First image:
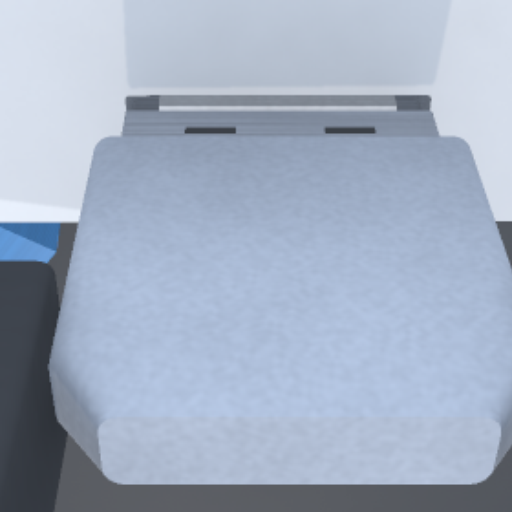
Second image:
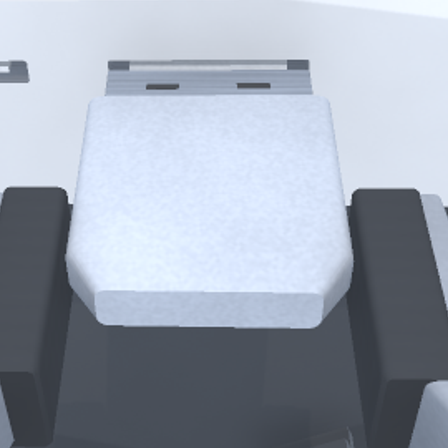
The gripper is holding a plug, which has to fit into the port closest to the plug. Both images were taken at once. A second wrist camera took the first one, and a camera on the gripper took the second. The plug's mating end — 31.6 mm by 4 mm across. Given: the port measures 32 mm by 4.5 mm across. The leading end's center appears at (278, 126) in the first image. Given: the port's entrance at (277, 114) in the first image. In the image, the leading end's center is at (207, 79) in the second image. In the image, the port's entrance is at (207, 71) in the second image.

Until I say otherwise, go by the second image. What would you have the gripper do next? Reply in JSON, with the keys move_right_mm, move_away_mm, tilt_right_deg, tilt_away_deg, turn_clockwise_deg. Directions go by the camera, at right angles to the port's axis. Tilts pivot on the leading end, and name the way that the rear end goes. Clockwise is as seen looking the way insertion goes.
{"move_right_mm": 0.0, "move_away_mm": 0.2, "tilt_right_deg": 0, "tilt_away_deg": 0, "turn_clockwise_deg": 0}
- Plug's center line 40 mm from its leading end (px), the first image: (294, 392)
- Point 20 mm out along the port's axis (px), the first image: (285, 220)
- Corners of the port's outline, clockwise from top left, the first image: (124, 95), (431, 95), (427, 133), (127, 133)
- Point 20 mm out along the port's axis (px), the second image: (207, 155)
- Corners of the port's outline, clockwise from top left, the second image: (107, 60), (309, 59), (307, 82), (109, 82)
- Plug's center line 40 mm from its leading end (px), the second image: (207, 272)
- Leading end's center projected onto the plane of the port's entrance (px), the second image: (208, 70)
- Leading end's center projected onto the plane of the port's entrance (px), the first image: (277, 115)
